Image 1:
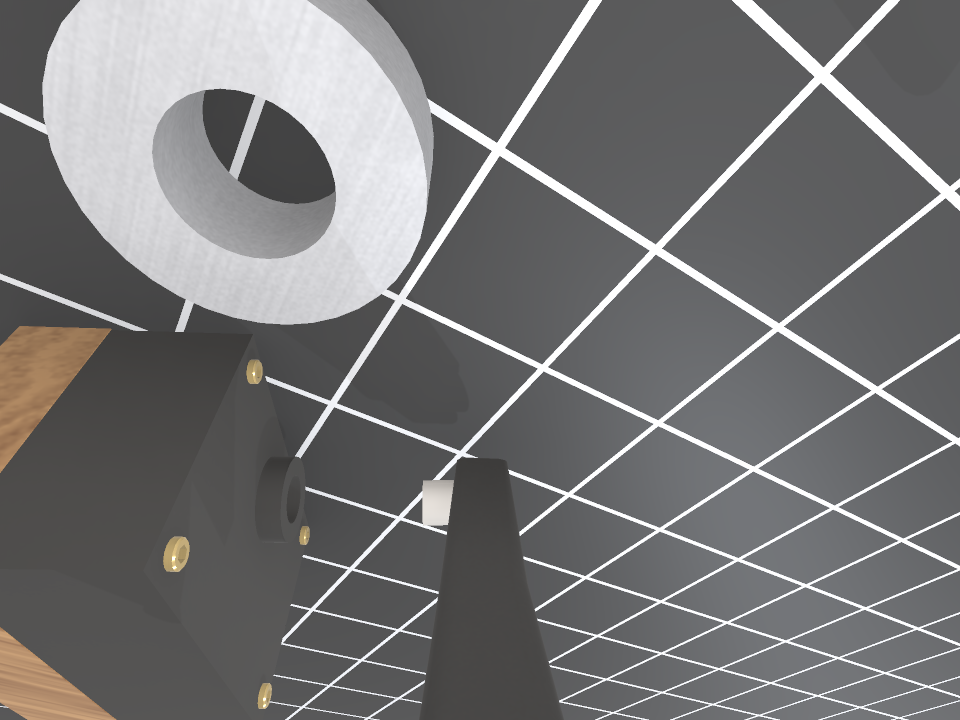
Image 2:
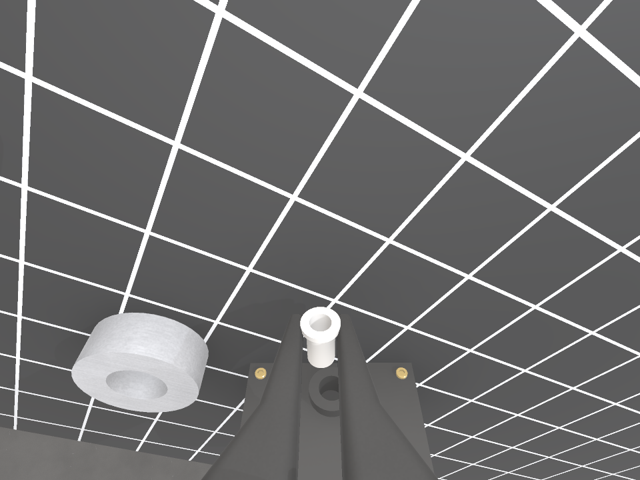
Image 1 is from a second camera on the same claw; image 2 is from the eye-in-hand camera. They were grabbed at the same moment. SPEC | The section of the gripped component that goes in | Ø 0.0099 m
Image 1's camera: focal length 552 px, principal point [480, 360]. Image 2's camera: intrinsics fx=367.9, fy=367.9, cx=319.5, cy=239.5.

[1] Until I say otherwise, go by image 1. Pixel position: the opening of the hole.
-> [293, 499]
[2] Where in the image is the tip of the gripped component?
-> [423, 502]
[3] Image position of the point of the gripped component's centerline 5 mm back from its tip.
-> [445, 502]
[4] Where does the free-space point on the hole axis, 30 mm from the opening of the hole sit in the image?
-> [423, 501]
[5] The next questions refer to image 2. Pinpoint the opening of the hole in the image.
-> [331, 387]
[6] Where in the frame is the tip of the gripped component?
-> [321, 355]
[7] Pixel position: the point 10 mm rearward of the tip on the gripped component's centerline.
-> [320, 338]
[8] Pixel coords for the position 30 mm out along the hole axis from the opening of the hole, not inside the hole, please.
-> [333, 348]
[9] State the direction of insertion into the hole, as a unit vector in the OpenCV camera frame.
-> [0.00, 0.75, 0.66]
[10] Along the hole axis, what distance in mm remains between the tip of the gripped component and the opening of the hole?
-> 30.2 mm
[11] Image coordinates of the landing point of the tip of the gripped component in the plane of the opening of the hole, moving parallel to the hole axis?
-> [321, 395]
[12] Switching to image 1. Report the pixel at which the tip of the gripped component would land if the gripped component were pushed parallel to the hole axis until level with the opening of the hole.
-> [286, 500]
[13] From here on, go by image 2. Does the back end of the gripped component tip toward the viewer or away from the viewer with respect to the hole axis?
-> Away
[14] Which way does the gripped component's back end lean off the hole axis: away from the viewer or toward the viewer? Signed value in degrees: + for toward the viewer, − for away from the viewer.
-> -2
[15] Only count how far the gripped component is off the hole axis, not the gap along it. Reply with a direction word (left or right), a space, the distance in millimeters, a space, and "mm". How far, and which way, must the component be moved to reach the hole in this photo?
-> right 4.3 mm
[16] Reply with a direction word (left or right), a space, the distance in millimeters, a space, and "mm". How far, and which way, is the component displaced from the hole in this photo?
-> left 4.3 mm
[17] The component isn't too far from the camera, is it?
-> No, it isn't.
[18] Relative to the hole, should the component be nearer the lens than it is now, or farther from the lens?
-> Farther
